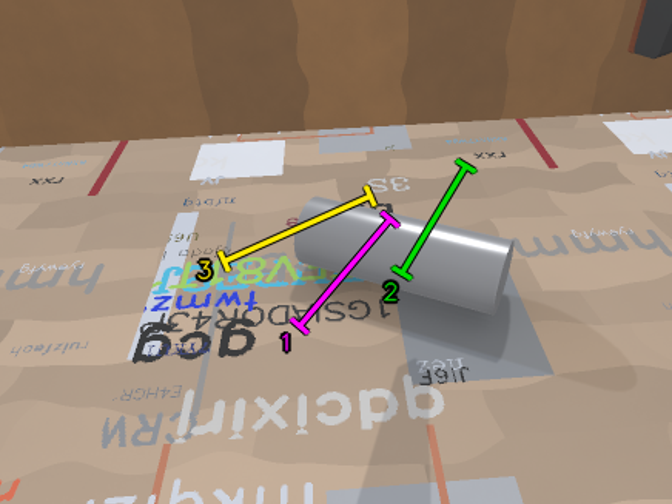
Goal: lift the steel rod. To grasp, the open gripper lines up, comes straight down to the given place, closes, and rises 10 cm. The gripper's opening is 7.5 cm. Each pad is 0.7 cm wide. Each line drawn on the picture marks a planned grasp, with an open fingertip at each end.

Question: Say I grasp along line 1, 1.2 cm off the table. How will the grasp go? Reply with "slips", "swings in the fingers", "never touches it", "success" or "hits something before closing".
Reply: success
